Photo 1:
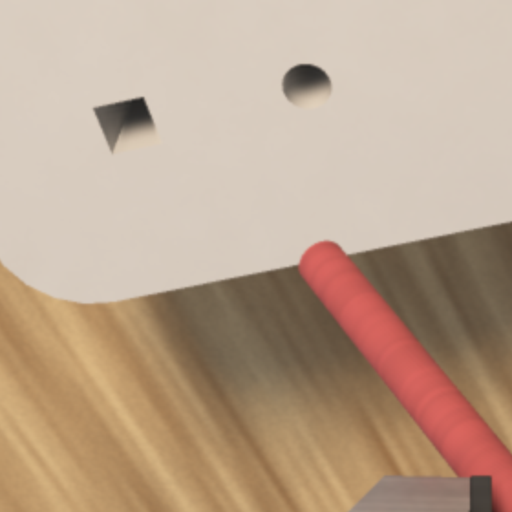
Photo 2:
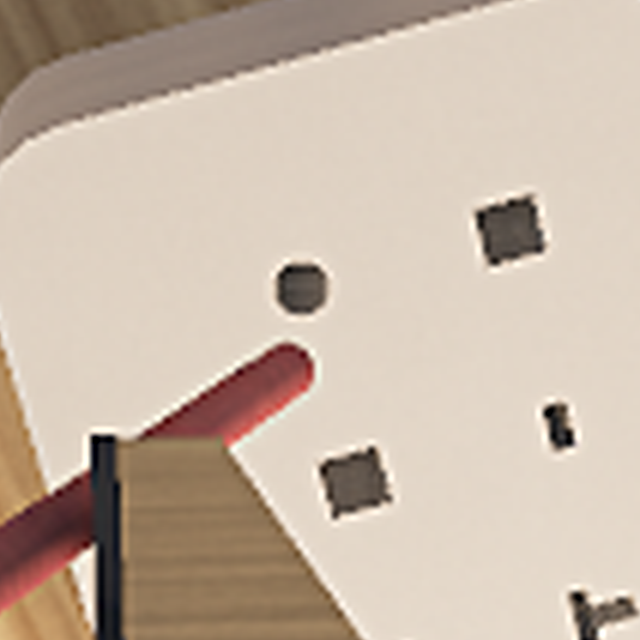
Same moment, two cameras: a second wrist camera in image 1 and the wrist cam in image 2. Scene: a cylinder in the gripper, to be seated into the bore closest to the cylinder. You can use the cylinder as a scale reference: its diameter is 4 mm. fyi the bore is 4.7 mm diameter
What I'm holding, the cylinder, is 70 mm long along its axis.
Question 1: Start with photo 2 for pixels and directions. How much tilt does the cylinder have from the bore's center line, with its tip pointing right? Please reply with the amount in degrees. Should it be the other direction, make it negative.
27.0
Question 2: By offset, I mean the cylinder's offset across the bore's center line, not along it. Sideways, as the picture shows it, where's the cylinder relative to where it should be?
Too far left
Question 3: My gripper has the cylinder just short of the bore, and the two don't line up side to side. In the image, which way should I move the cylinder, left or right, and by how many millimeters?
Right, 2.8 mm
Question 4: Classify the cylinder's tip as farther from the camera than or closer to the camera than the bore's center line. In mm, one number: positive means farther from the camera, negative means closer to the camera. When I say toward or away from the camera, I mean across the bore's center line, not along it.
-3.2
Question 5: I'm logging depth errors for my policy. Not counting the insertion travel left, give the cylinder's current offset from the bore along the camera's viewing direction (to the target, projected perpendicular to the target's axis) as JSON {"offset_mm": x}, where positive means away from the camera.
{"offset_mm": -3.2}
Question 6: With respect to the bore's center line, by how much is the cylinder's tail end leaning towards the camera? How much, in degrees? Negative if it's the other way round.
10.5
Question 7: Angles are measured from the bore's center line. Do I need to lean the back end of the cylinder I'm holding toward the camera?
No.
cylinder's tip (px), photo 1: [321, 261]
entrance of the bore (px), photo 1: [307, 86]
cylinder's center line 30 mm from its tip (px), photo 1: [495, 478]
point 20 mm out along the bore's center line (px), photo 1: [285, 194]
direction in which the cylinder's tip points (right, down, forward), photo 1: [-0.46, -0.54, 0.70]
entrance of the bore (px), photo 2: [301, 288]
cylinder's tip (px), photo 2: [289, 369]
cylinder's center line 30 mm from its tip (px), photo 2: [88, 507]
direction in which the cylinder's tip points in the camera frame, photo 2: [0.45, -0.19, 0.87]
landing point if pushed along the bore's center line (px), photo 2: [258, 264]
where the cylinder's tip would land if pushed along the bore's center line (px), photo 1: [345, 108]
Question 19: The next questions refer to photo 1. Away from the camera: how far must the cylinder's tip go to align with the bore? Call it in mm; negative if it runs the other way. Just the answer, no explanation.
-1.5
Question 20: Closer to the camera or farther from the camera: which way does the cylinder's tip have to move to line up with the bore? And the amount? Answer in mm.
closer, 1.5 mm
